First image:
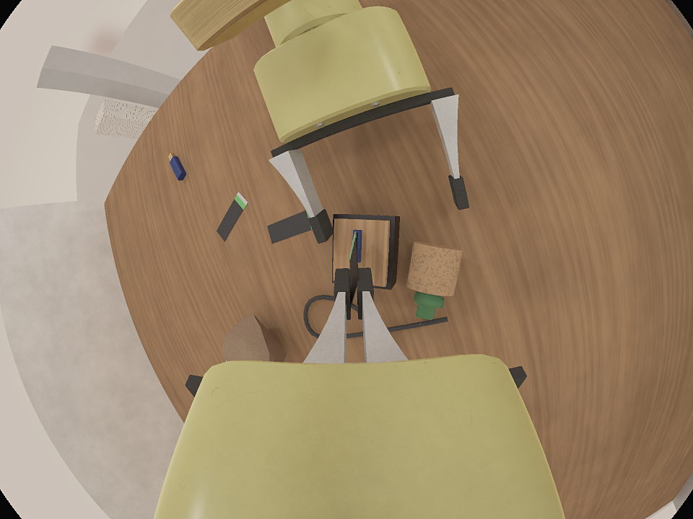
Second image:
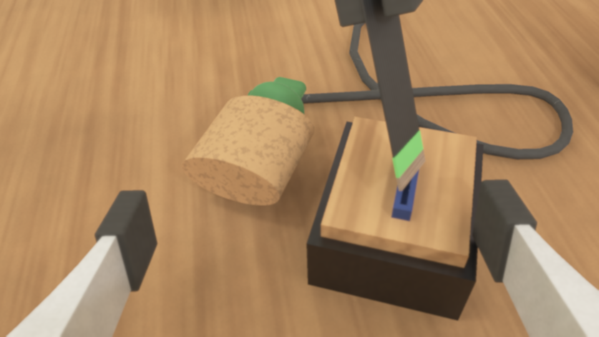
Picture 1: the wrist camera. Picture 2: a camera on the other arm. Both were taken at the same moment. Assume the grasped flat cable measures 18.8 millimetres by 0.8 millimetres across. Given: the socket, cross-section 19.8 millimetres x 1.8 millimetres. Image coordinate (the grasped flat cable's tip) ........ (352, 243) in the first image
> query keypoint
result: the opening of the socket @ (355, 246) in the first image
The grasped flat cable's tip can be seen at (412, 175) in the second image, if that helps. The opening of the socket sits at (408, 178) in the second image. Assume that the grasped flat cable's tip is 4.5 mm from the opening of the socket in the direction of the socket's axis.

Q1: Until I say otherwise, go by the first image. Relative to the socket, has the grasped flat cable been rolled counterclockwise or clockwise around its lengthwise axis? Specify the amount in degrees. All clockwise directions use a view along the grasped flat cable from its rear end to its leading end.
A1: clockwise, 13 degrees
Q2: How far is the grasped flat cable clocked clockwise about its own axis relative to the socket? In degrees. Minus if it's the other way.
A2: 13
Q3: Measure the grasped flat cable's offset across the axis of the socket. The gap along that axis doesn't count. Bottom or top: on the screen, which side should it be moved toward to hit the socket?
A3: bottom
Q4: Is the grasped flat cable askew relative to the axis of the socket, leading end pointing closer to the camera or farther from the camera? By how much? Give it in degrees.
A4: farther, 12 degrees
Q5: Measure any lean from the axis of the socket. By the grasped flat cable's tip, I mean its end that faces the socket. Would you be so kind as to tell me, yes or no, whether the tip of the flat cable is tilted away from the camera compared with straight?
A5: Yes
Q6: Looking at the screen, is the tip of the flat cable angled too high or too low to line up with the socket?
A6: Too high
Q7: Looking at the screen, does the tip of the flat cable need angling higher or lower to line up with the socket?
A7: Lower
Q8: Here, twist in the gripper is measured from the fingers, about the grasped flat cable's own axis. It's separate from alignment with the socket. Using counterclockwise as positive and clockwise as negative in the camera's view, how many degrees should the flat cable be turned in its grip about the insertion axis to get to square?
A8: +13°
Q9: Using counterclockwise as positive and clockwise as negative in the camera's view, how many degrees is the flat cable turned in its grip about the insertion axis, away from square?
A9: -13°
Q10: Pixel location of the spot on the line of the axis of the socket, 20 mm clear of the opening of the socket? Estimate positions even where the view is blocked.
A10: (346, 250)
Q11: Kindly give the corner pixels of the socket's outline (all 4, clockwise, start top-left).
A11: (355, 232), (357, 232), (356, 260), (354, 260)
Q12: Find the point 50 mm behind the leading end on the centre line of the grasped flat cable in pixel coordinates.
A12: (353, 285)
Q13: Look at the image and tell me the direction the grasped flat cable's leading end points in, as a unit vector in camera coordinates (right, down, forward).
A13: [0.01, -0.50, 0.87]
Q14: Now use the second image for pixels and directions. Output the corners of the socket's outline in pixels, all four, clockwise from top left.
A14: (409, 154), (415, 155), (406, 204), (400, 203)
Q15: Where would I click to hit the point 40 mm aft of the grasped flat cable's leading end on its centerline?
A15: (386, 36)
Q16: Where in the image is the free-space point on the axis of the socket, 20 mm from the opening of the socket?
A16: (418, 129)
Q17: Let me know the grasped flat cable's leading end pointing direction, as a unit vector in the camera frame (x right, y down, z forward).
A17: [0.25, 0.90, 0.37]
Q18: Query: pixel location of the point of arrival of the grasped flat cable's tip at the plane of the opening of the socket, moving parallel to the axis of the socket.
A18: (410, 185)
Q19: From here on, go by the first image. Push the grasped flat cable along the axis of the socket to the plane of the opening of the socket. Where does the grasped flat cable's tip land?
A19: (354, 242)
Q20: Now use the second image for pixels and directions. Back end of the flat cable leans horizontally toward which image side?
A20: Left
